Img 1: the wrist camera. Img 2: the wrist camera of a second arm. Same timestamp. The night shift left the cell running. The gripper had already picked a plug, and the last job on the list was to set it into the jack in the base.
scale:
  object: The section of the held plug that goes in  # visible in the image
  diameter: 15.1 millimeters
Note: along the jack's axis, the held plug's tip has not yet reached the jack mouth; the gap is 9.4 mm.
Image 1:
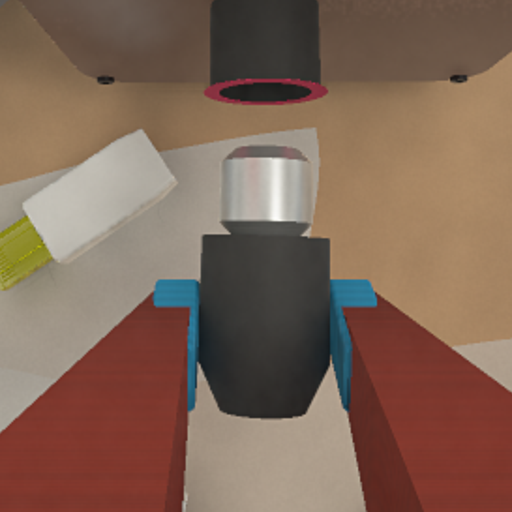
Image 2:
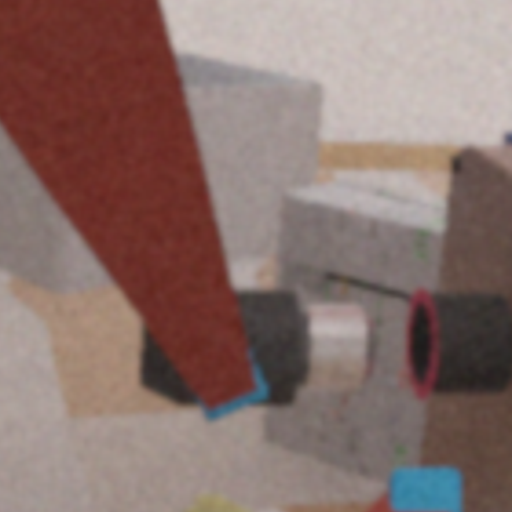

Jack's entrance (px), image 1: (265, 92)
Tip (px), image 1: (267, 150)
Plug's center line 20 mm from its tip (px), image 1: (264, 276)
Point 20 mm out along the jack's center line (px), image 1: (266, 215)
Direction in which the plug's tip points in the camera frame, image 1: [0.03, -0.97, 0.24]
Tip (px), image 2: (369, 348)
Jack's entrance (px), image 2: (420, 343)
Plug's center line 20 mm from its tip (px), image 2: (257, 347)
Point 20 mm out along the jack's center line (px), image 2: (311, 343)
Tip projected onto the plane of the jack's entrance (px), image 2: (420, 347)
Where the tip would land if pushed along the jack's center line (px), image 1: (266, 93)

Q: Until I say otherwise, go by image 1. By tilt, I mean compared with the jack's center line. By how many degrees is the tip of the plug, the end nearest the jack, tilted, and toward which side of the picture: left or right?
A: 1.7° to the right

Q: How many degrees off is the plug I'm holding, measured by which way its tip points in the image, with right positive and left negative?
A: 1.7°

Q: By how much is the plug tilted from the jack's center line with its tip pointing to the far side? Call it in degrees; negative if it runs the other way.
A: -0.1

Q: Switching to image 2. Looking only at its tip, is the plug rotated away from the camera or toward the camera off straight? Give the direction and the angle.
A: Toward the camera, 1.6°

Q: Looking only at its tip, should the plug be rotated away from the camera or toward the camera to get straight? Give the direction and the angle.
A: Away from the camera, 1.6°
